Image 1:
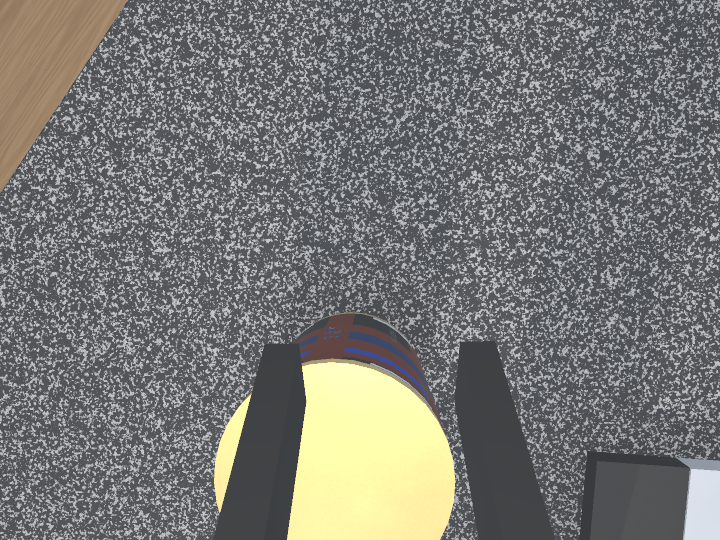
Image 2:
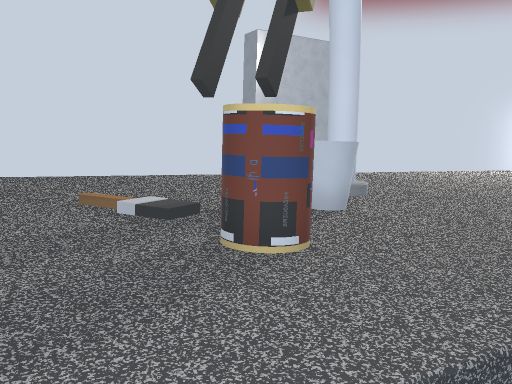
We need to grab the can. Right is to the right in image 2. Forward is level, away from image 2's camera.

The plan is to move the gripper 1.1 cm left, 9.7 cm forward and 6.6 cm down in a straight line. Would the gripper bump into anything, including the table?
Yes
